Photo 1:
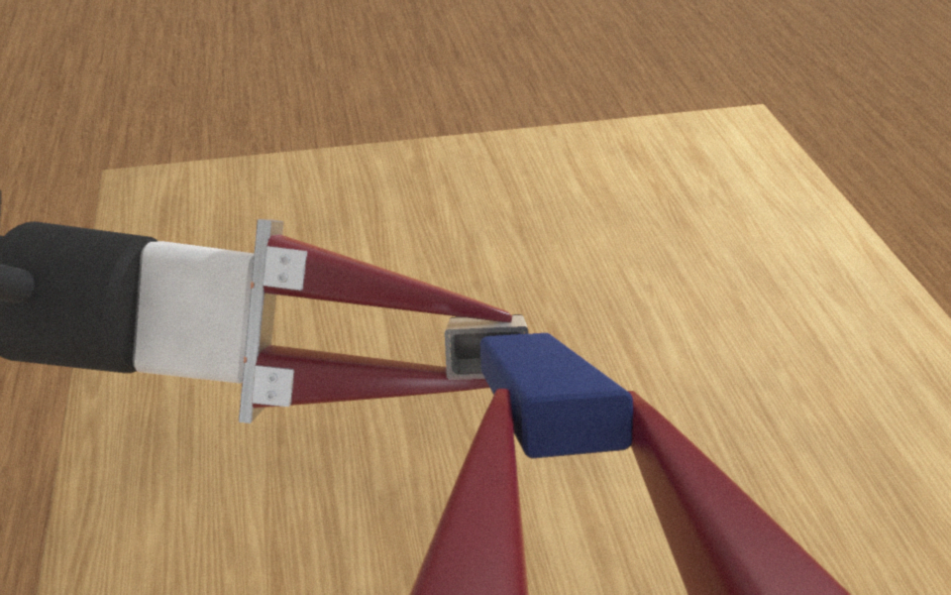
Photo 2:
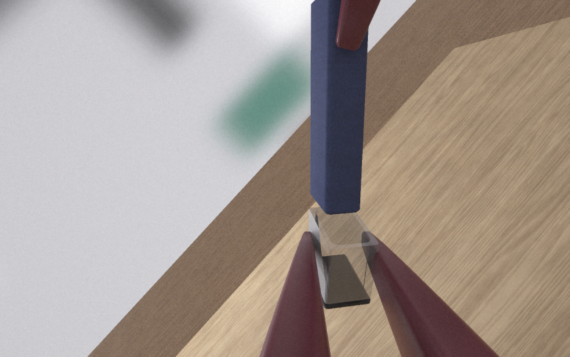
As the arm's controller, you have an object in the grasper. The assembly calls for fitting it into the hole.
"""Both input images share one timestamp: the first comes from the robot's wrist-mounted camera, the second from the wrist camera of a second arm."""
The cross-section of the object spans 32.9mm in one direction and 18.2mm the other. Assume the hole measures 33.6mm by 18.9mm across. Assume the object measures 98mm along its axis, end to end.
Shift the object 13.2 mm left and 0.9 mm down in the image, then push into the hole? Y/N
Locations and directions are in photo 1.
No. Swing the object's tail end 7.6° left, pivoting on its tip. Then make that move, and guide it straight in.
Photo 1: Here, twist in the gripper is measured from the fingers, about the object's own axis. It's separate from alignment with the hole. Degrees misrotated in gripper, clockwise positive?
-3.1°
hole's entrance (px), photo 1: (487,353)
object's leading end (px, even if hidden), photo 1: (516,354)
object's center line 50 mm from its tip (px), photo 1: (541,382)
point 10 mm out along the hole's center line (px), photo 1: (487,358)
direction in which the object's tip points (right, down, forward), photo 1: [-0.12, -0.12, 0.99]
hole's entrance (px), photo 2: (341,224)
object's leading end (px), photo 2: (333,202)
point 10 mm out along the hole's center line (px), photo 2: (342,206)
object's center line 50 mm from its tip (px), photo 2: (335,105)
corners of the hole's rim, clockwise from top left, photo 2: (314,209), (348,207), (372,241), (333,245)
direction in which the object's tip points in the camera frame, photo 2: [0.02, 0.96, 0.29]
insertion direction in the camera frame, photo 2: [-0.01, 0.91, 0.41]
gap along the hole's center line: 5.2 mm
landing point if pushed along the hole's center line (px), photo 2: (332,211)
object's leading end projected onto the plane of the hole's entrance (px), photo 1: (516,351)
